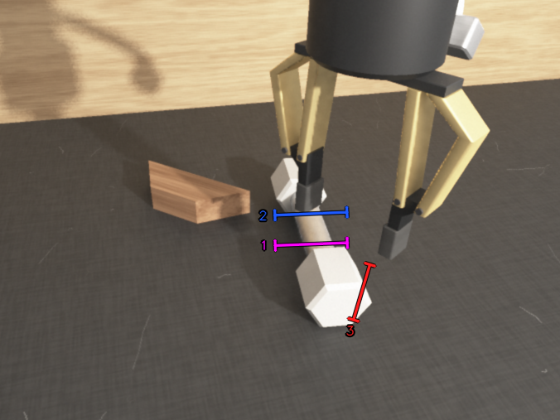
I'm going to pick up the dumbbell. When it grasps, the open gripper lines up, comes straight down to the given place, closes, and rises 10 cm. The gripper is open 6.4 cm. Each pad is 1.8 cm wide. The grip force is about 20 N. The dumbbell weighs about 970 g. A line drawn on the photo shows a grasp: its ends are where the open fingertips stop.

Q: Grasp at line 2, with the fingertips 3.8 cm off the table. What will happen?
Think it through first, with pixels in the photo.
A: Open fingertips: [274, 215] and [346, 212]
Way in: clear.
Between the pads: nothing. They close 0.5 cm short of it.
Answer: The fingers miss it, and close on air.
